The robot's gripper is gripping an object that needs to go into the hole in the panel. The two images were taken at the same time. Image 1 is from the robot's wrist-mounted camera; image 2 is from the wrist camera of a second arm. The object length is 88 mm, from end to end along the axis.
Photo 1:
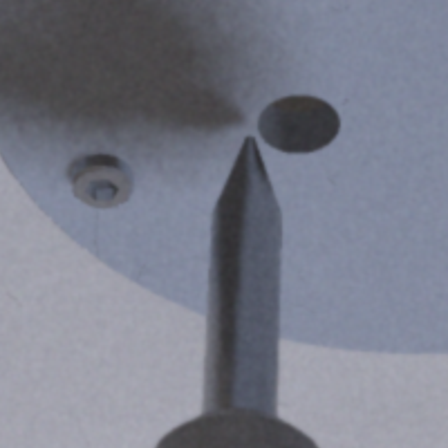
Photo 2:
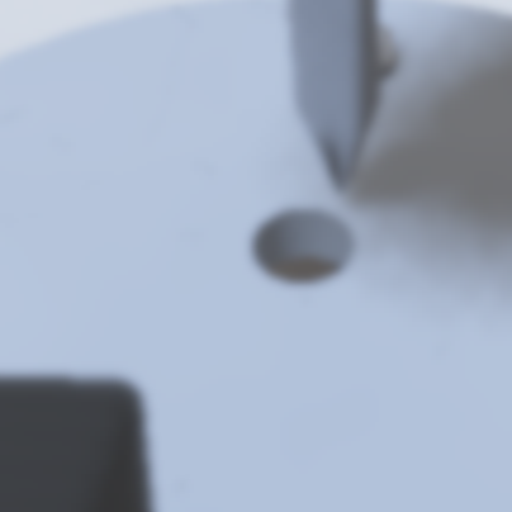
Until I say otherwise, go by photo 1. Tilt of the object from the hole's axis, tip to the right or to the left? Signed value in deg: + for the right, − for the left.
0
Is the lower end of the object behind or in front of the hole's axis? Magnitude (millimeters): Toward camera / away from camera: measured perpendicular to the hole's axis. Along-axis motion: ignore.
0 mm
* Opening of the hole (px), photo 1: x=298, y=124
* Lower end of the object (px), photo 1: x=249, y=139
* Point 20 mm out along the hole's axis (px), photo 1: x=297, y=307
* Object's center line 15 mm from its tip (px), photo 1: x=244, y=275
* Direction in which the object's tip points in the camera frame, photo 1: [0.07, -0.85, 0.52]
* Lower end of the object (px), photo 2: x=340, y=188
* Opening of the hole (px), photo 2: x=302, y=245
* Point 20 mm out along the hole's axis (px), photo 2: x=289, y=29
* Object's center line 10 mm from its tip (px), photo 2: x=336, y=82
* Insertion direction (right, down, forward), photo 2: [-0.01, 0.64, 0.77]
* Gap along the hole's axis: 2 mm
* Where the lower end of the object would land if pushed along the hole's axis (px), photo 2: x=341, y=210
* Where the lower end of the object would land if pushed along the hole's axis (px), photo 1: x=250, y=121
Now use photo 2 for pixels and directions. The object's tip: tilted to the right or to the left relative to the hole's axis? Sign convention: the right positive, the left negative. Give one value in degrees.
0
